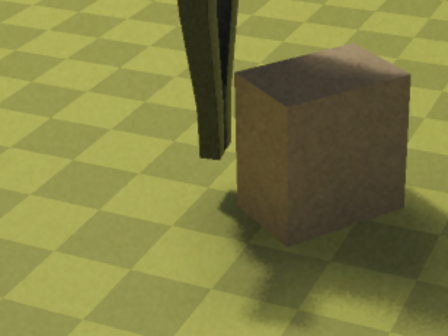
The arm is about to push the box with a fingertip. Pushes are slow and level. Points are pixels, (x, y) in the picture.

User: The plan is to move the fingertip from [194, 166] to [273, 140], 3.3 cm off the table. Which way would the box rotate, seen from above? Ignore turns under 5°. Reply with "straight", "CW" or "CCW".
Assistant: CW

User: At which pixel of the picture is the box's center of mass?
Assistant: [321, 141]

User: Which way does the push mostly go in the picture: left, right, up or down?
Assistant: right
